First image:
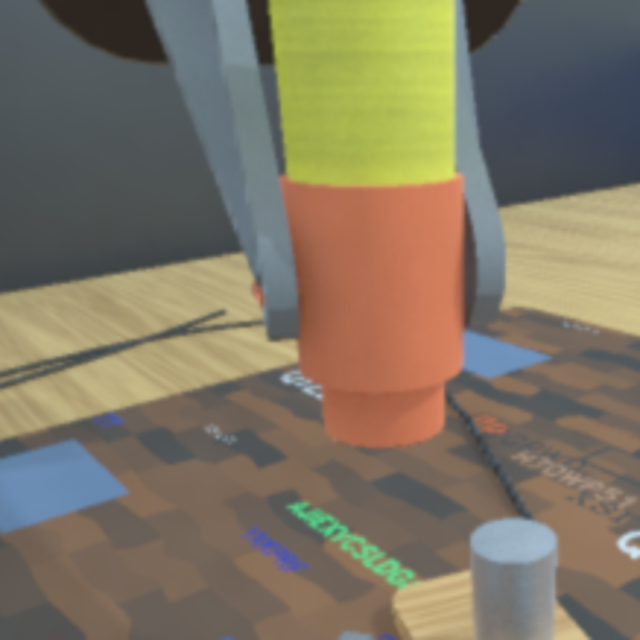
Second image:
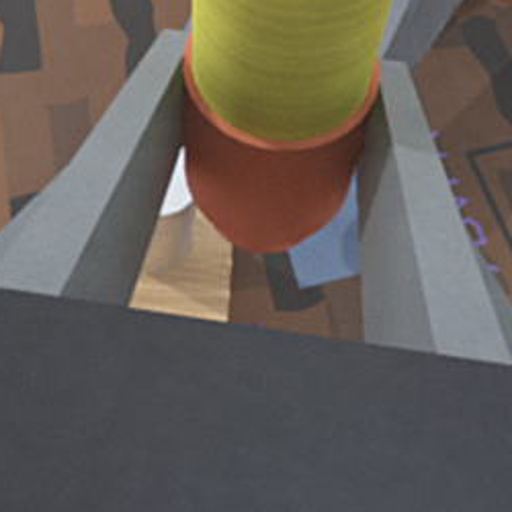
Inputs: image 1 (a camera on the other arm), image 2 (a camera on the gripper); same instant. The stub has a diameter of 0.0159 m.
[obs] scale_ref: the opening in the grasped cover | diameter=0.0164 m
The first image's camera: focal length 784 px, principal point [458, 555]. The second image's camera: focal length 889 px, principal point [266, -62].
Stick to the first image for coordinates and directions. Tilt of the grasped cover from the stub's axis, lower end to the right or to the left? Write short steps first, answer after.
Lower end at [384, 424]
50 mm back along its center line: [367, 93]
If it were straight, that would be at [354, 93]
The difference has a component of 13.2 px to the right
At about 7.07 px/mm, that's 13.2 / 7.07 = 1.9 mm
Its back end leans asin(1.9 / 50) = 2° that way, so its lower end points to the left
Answer: Left
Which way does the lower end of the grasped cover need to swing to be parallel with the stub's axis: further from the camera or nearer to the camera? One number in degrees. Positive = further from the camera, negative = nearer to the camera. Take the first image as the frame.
1
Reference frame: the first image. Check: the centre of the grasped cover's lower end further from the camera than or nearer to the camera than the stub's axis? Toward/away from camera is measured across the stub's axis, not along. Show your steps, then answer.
The first image: lower end at [384, 424], stub at [513, 539]
The second image: lower end at [263, 194], stub at [159, 176]
Let g be the gap along the axis, d the offset away from the first image's camera, and s the offset to the right in the first image
s ≈ -22.1 mm
In the first image it looks 20.1 mm out along the axis: 0.86 g + 0.51 d + 0.05 s = 20.1
In the second image it looks -2.9 mm out along the axis: 0.46 g - 0.81 d + 0.37 s = -2.9
Solving: g = 21.3 mm, d = 5.6 mm
Answer: Further
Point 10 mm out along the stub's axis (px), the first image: [513, 491]
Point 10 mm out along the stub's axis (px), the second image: [160, 151]
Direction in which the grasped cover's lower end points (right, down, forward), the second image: [-0.06, 0.68, 0.73]
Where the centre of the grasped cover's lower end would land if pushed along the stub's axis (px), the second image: [252, 246]
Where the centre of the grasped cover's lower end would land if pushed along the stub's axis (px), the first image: [394, 530]
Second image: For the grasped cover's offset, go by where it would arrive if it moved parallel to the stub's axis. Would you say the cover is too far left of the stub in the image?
No
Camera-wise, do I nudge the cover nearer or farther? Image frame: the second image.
farther
